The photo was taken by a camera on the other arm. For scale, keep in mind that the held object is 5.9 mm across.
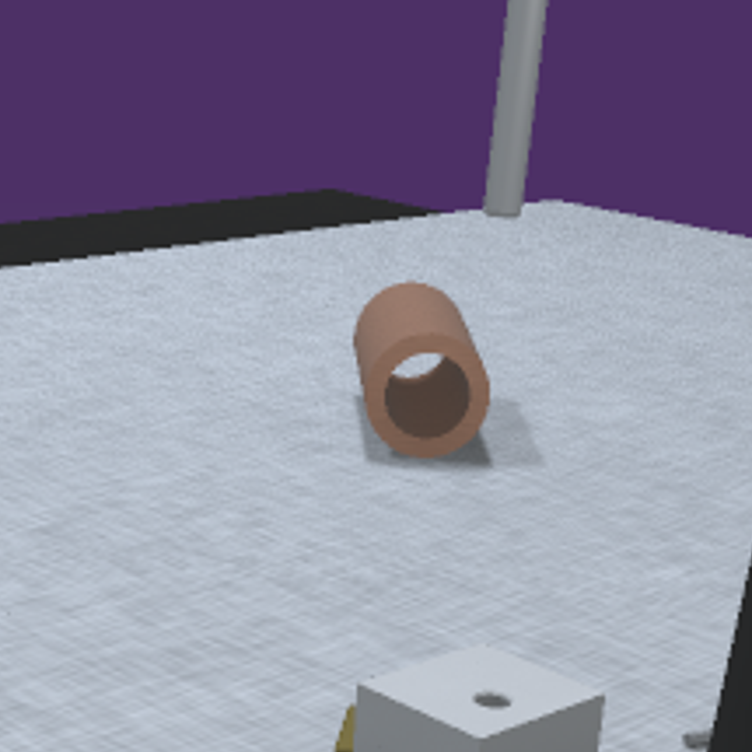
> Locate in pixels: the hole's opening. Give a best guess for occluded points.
[493, 699]
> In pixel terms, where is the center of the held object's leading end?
[501, 217]
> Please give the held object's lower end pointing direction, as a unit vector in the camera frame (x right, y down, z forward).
[-0.09, 0.95, 0.30]
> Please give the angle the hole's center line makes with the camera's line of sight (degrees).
67
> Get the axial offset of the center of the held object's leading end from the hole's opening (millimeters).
80.3
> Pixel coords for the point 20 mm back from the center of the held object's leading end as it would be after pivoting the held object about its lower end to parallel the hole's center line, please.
[513, 81]
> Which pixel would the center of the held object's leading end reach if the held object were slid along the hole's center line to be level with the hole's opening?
[458, 690]
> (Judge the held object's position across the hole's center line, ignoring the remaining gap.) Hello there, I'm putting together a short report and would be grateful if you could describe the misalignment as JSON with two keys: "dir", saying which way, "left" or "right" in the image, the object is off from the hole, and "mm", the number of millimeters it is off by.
{"dir": "left", "mm": 6.1}
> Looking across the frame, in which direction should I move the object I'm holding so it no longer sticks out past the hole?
To the right.
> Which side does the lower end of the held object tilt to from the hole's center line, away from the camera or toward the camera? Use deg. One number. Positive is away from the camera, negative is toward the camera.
-10
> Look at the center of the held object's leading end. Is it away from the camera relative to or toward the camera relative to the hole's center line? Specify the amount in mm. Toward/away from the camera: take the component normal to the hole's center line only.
3.0 mm away
